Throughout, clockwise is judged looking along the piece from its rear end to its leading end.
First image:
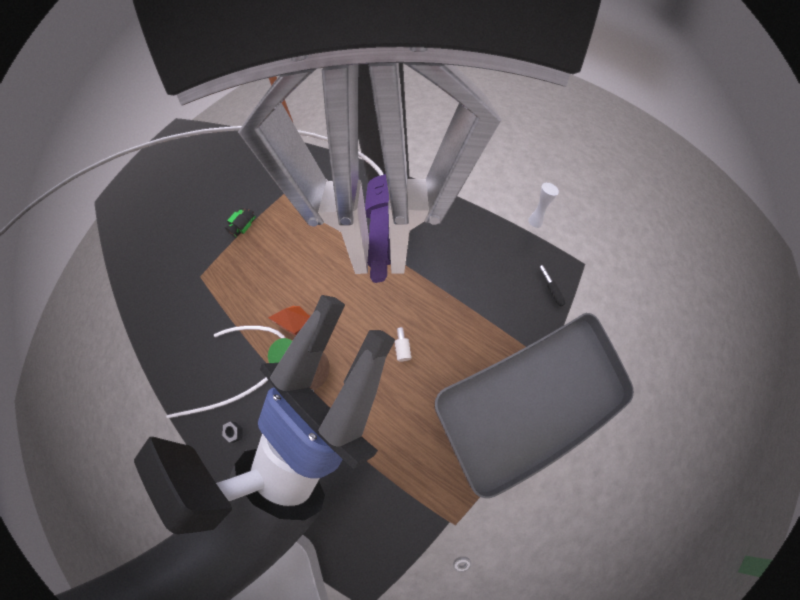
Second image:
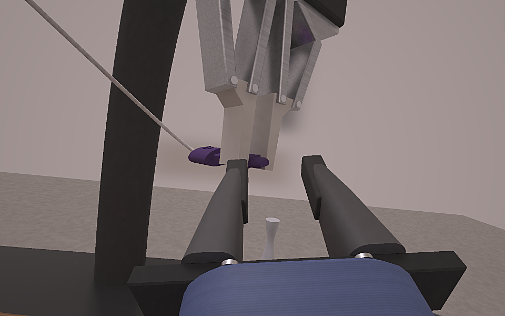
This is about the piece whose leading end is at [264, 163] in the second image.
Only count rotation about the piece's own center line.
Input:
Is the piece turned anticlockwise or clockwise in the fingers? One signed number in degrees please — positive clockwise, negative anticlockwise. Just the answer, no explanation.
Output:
20
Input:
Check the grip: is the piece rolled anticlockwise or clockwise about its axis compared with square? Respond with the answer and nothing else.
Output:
clockwise
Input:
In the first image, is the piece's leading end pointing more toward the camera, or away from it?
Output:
toward
